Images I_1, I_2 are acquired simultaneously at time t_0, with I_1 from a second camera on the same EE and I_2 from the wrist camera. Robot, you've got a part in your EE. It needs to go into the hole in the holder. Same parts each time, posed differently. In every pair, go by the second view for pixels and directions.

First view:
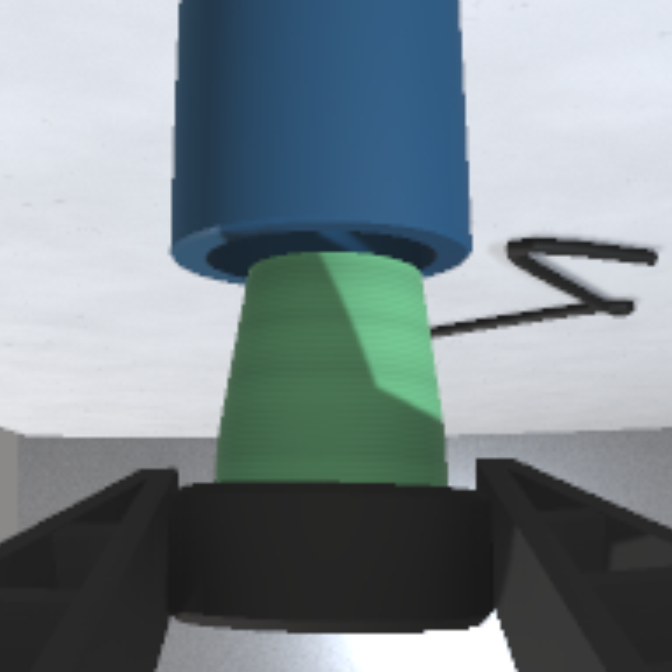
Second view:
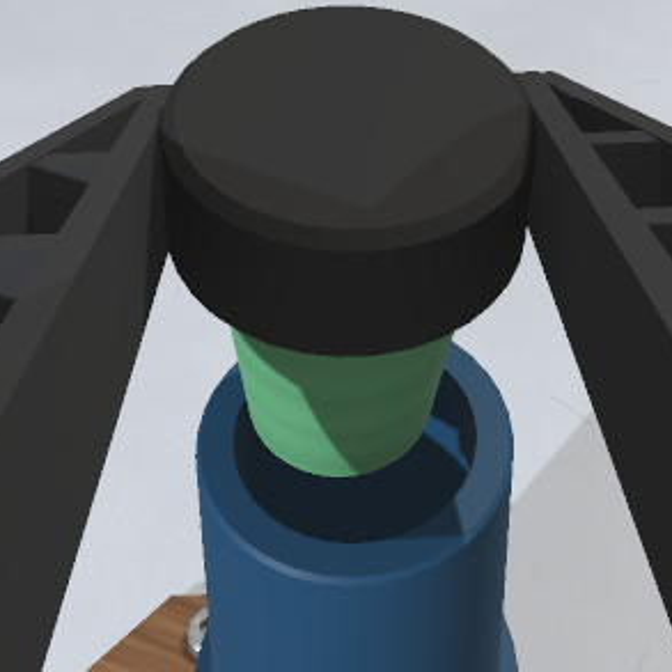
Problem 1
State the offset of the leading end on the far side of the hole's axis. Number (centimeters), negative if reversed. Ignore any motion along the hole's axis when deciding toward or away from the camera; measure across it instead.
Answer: 0.3
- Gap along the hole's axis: 0.1 cm

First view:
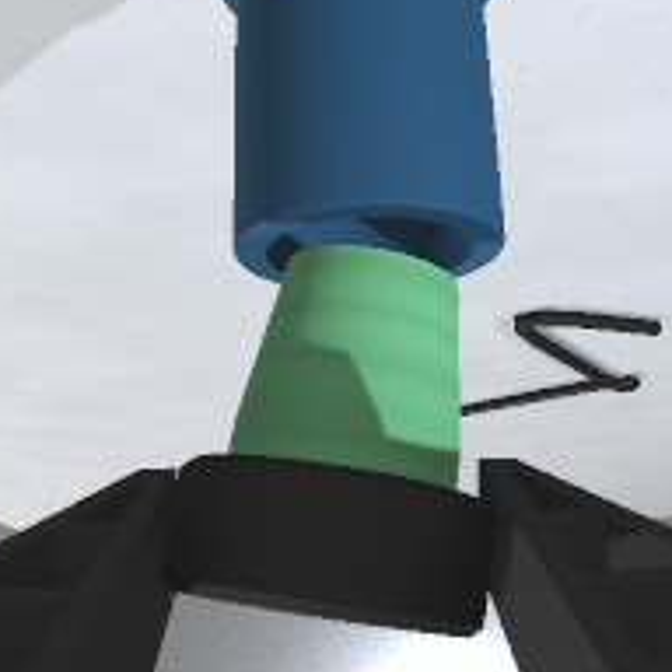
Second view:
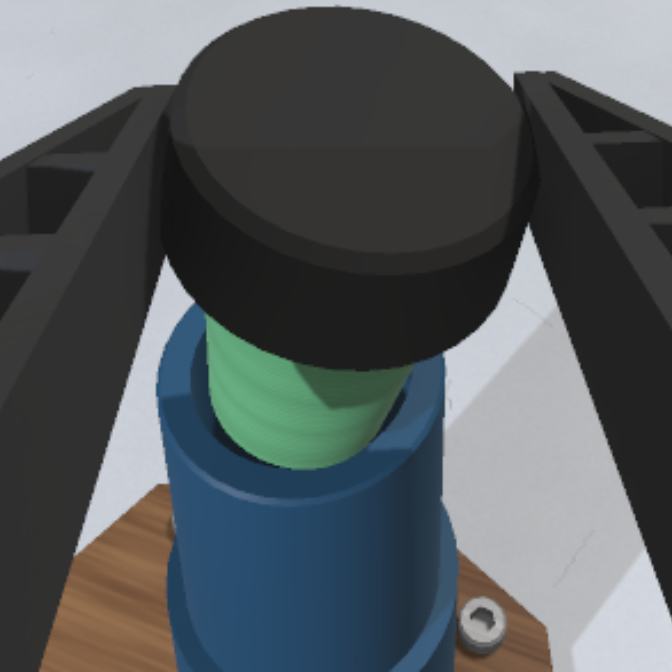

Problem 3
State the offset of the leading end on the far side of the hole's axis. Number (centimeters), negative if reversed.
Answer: -0.5
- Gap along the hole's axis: 0.4 cm
